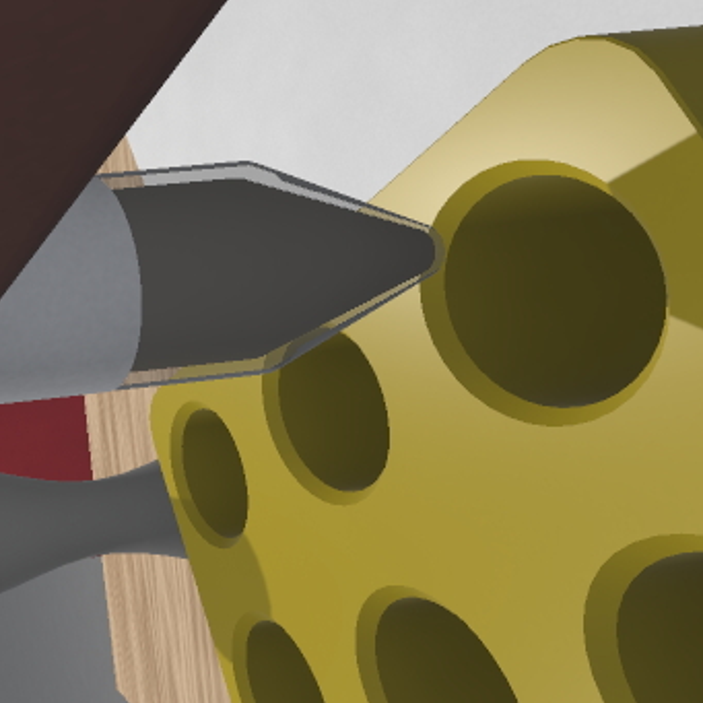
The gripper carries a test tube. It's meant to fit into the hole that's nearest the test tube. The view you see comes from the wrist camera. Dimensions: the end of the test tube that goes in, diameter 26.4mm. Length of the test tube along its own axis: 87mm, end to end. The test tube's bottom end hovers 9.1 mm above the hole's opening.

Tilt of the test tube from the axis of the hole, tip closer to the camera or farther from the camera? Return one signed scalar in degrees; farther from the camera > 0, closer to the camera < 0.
1

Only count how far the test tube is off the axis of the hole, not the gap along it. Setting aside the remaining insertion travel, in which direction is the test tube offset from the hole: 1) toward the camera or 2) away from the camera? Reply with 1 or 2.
2

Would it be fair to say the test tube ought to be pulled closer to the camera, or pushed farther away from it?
pulled

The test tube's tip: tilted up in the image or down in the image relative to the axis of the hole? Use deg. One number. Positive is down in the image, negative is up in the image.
0

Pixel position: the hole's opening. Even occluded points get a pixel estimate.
(524, 293)

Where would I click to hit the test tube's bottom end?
(423, 250)

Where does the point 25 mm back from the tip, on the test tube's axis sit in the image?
(233, 269)

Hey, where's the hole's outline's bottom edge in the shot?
(541, 409)

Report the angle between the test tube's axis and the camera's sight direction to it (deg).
50

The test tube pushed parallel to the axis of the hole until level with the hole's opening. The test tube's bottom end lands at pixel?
(491, 243)

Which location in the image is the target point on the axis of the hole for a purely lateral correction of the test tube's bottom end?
(454, 301)

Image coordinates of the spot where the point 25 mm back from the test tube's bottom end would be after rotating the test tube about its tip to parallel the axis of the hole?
(233, 270)

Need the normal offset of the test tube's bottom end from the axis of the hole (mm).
7.6

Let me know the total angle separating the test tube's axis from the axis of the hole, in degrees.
1
